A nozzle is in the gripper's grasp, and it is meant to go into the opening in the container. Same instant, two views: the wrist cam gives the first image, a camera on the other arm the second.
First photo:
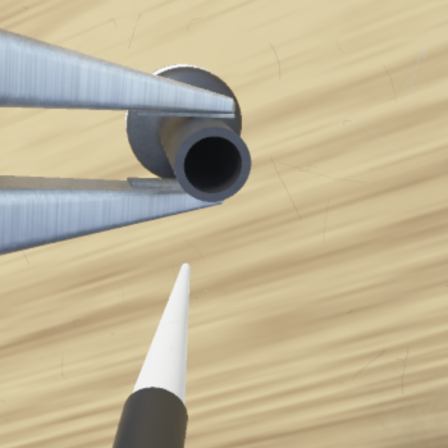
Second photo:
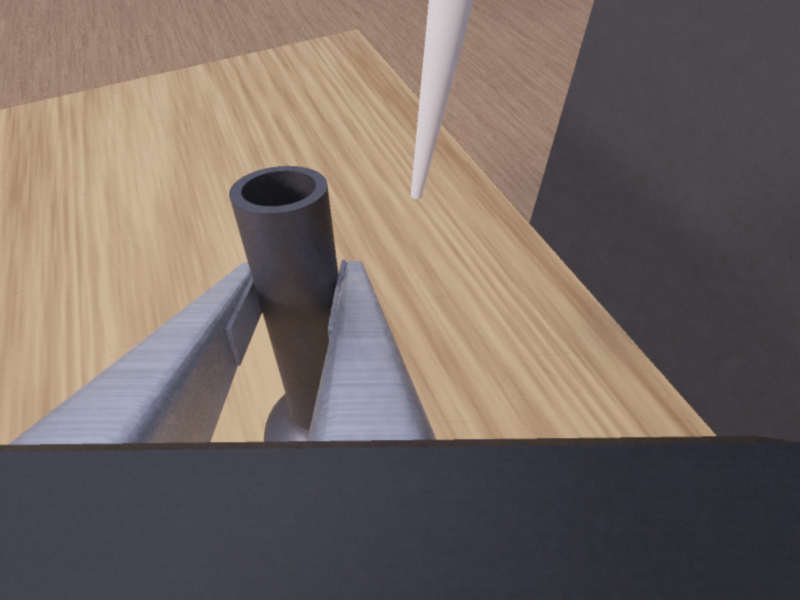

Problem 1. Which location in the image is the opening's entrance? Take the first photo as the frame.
(212, 165)
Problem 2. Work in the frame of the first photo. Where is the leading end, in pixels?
(186, 267)
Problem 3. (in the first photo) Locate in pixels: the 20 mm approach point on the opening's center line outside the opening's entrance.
(226, 183)
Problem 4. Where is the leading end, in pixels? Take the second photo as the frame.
(416, 195)
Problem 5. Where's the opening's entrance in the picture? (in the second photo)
(278, 187)
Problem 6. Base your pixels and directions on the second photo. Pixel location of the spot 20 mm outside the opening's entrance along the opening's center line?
(249, 40)
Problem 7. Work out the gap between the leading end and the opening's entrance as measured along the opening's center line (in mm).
0.3 mm
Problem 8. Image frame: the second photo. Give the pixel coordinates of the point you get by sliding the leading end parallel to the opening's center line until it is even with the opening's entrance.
(416, 197)
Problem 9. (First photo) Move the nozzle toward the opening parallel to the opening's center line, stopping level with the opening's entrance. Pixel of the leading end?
(185, 266)
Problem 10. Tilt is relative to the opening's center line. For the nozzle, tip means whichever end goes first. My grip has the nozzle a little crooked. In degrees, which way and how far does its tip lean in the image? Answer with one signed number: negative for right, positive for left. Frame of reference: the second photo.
6°
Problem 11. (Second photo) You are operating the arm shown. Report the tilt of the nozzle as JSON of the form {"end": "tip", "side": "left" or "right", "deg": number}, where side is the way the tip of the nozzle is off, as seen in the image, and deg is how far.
{"end": "tip", "side": "left", "deg": 6}
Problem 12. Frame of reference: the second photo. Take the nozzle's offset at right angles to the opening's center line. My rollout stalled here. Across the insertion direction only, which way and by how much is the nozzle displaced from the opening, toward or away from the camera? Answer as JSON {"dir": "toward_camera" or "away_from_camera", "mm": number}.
{"dir": "toward_camera", "mm": 5.9}
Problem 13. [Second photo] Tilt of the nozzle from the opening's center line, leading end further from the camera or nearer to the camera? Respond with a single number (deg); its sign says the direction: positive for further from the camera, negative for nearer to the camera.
10
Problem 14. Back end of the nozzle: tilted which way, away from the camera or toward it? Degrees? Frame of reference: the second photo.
Toward the camera, 10°
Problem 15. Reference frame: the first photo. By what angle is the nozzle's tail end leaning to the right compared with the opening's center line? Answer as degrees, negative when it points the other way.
-9
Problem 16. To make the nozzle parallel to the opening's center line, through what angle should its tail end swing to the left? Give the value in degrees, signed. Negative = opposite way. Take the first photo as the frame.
-9
